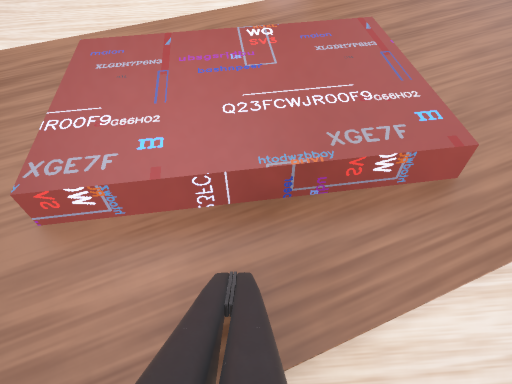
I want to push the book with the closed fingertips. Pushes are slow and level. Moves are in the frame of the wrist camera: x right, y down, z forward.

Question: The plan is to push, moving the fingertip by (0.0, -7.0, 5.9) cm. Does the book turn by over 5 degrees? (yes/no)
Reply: no

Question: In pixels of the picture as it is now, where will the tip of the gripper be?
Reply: (240, 120)

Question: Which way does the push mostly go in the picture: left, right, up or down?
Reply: up

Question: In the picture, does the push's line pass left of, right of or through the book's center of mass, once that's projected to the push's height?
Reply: Through it
